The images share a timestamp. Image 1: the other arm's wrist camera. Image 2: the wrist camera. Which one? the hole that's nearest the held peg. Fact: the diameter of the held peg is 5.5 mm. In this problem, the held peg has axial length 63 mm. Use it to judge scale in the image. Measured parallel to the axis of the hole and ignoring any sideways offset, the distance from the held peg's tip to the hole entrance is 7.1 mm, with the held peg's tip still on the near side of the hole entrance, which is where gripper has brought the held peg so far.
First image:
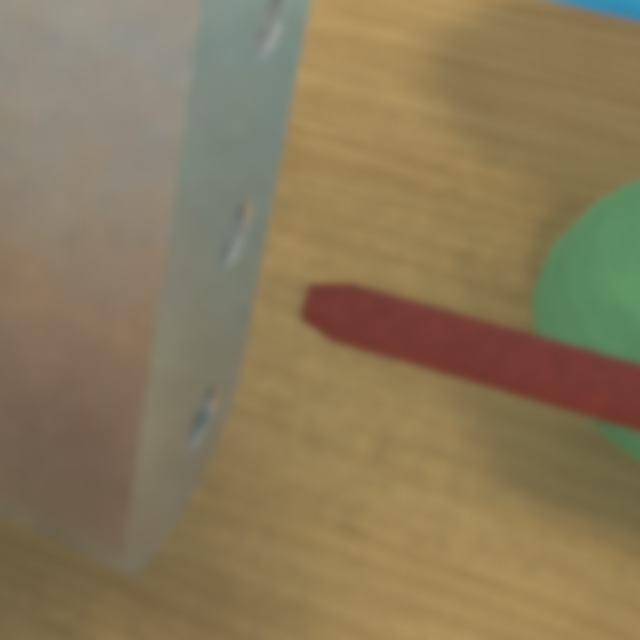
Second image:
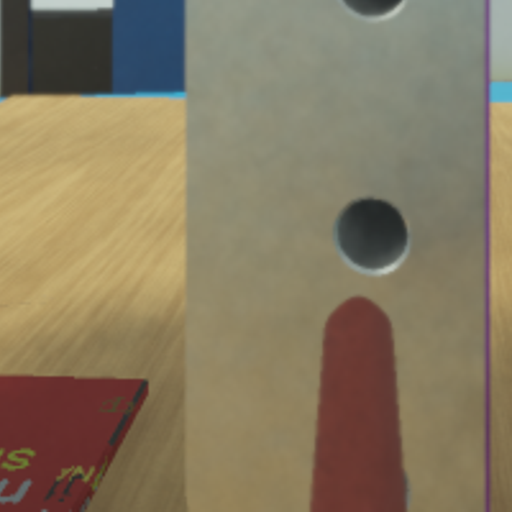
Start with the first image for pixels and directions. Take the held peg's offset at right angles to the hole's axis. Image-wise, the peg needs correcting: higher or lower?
Higher

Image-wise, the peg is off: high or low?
Low

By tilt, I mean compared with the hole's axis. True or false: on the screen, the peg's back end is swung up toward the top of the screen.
True
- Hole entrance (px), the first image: (235, 236)
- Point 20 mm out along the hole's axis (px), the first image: (461, 319)
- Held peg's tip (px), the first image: (304, 301)
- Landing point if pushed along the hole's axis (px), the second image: (368, 281)
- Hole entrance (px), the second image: (371, 235)

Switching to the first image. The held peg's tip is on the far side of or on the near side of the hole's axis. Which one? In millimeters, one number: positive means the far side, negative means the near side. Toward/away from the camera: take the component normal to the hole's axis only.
2.5
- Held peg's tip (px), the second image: (358, 316)
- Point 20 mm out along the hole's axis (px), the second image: (337, 338)

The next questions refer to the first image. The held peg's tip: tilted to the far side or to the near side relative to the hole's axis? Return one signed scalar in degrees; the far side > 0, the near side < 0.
-6
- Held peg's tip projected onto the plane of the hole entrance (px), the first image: (228, 272)
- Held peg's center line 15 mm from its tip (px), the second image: (358, 415)

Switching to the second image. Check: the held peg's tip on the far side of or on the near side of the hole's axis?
Far side

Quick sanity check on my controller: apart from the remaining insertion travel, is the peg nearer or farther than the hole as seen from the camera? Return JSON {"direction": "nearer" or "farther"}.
{"direction": "farther"}
